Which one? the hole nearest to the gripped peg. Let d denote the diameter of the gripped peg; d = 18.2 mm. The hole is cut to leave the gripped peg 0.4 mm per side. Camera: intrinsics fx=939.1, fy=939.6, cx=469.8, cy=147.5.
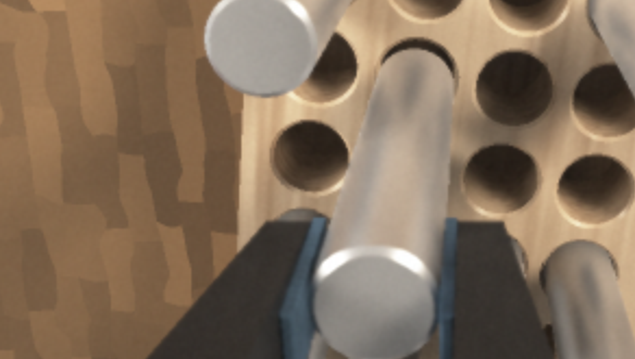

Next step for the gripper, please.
It's lined up and straight, so slide it straight in.
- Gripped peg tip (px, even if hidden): [415, 85]
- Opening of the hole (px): [416, 78]
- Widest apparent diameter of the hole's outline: 78 px
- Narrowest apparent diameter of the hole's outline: 74 px
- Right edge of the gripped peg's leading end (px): [449, 91]
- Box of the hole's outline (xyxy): [377, 40, 455, 115]
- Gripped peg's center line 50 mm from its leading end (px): [400, 165]
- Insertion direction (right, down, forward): [0.00, -0.35, 0.94]
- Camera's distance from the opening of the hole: 22.8 cm
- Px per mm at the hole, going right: 4.1
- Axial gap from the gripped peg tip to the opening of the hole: 6.3 mm
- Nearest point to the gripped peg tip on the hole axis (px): [415, 86]
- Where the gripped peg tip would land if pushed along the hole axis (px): [416, 77]
